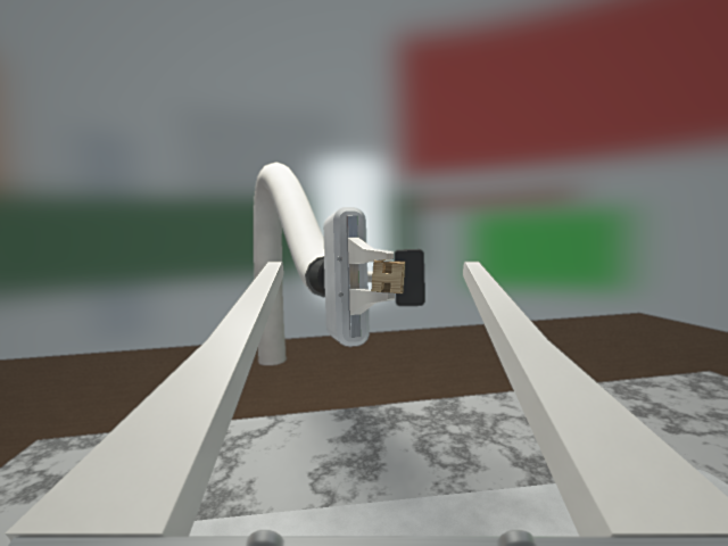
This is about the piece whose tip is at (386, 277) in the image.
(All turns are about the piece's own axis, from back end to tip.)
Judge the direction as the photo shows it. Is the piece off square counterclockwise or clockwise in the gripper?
clockwise
